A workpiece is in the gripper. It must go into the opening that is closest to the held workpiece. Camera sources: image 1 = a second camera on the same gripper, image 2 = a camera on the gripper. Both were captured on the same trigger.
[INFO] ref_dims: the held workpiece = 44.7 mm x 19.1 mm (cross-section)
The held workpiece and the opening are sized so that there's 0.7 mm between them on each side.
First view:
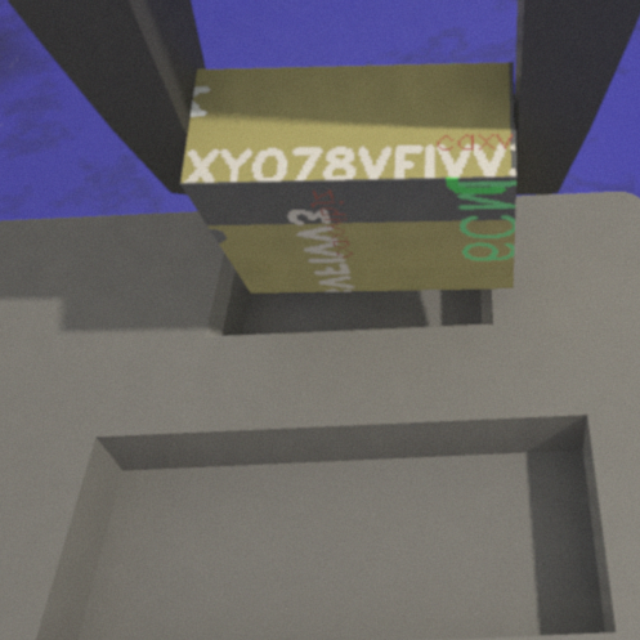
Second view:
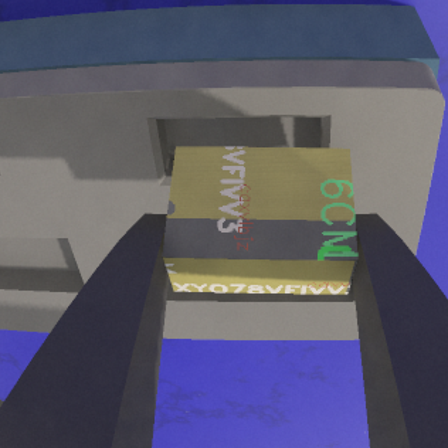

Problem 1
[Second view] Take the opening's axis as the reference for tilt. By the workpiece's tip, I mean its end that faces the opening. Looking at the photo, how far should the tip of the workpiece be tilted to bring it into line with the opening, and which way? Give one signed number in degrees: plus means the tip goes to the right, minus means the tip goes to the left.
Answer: 2°
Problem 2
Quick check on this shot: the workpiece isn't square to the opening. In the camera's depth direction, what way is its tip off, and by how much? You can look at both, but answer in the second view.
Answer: Toward the camera, 16°
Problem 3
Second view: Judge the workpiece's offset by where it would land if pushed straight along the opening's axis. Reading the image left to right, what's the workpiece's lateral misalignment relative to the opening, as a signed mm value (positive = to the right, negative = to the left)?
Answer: +6.5 mm
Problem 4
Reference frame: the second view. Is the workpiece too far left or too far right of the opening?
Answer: right
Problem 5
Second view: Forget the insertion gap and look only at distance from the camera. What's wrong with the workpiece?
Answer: Too close to the camera.
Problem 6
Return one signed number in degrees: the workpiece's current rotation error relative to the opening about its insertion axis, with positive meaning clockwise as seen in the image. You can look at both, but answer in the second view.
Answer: 2
